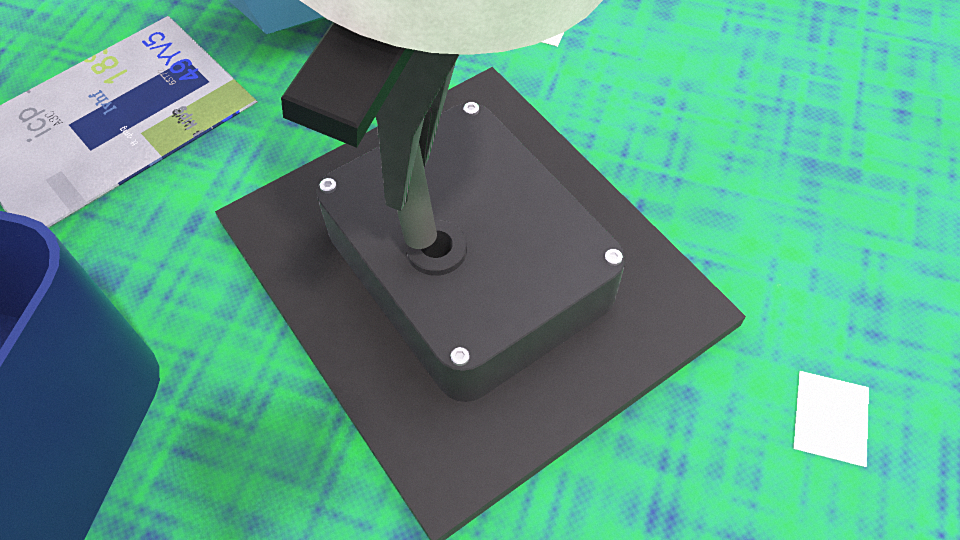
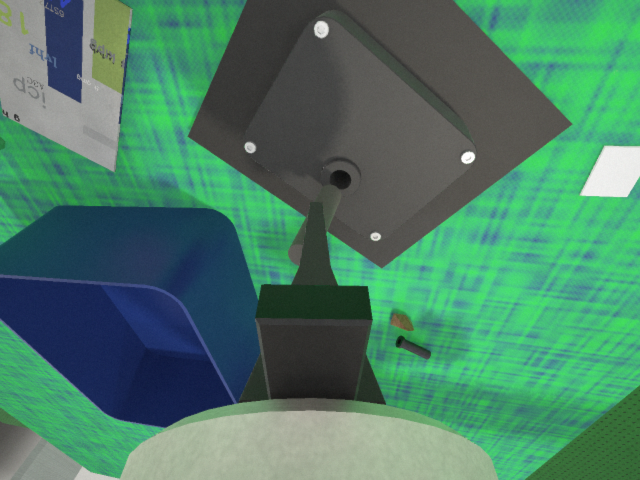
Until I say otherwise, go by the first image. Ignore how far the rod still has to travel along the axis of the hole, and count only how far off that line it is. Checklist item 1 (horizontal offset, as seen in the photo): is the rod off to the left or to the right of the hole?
Left

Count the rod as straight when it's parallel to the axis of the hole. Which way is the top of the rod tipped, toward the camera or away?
away

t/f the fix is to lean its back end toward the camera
true

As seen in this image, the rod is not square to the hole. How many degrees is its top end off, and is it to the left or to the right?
3 degrees, to the left

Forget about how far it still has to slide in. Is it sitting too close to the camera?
Yes

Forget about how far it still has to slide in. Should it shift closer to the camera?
No
